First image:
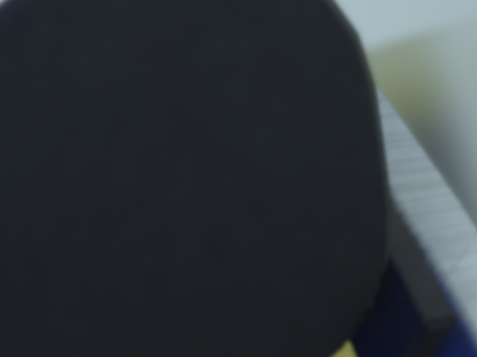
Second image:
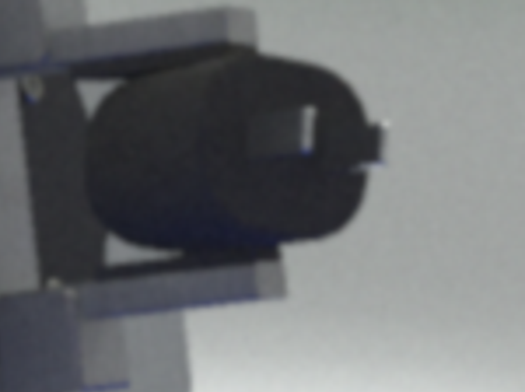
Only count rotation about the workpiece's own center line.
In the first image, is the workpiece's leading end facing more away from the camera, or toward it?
away
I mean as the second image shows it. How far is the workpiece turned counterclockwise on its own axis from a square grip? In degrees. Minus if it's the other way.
-11
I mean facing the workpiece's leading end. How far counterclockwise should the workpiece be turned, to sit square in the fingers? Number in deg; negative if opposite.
11
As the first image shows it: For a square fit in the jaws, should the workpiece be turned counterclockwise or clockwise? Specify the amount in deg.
clockwise, 11 degrees
